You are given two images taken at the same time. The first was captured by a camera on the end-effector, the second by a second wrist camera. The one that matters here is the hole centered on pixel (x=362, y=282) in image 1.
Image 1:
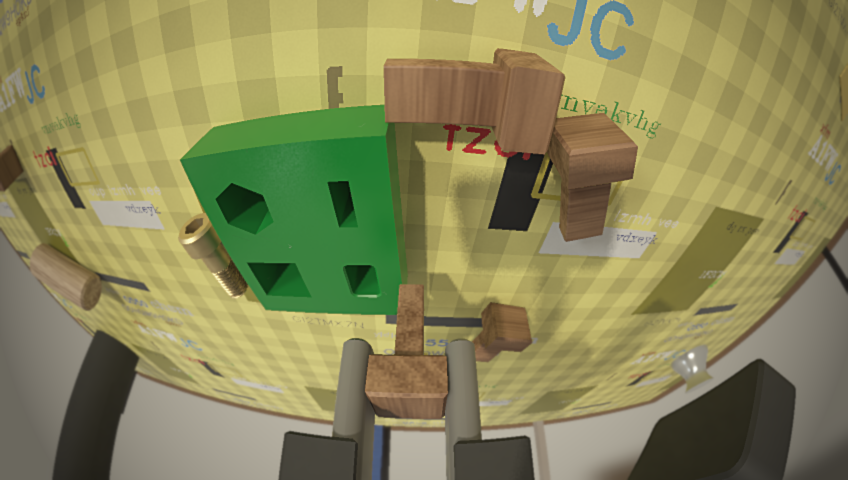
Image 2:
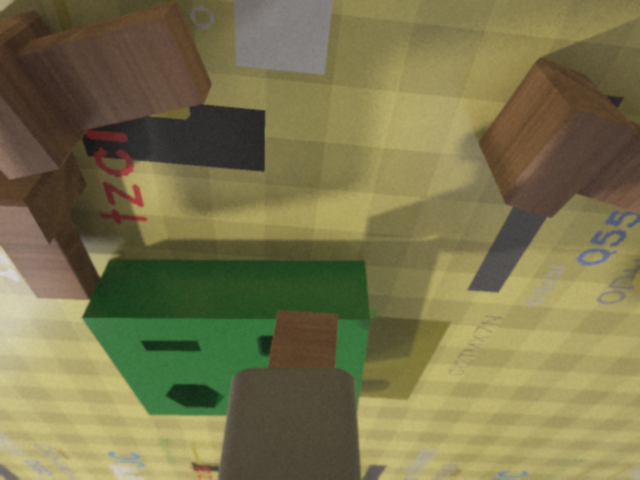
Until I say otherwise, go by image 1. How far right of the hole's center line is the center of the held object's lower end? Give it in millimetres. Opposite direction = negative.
18

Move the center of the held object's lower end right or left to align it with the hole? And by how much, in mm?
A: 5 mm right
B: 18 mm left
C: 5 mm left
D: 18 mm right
B

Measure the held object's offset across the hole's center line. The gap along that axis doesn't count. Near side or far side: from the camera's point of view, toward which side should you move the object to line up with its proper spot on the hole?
Near side

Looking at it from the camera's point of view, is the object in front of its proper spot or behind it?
behind

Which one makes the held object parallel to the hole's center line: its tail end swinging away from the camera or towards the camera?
away

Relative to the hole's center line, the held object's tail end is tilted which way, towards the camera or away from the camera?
towards
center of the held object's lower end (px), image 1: (412, 298)
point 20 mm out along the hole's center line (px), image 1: (355, 331)
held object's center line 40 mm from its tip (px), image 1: (408, 404)
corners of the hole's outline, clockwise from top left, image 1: (343, 266), (373, 266), (380, 296), (353, 296)
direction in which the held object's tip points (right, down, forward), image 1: [0.01, -0.66, 0.76]
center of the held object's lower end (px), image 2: (307, 321)
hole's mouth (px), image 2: (290, 346)
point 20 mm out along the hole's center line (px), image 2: (285, 414)
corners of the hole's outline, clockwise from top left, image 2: (258, 336), (319, 337), (320, 356), (261, 355)
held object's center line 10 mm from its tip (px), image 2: (303, 356)
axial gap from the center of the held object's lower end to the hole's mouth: 3 mm
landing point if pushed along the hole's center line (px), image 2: (308, 311)
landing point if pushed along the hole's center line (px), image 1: (412, 291)

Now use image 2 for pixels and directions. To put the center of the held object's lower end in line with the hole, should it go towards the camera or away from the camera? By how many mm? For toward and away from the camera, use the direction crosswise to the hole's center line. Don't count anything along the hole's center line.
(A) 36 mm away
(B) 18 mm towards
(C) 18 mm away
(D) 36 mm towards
C

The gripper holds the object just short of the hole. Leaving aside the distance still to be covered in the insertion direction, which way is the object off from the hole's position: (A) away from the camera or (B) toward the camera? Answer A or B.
B
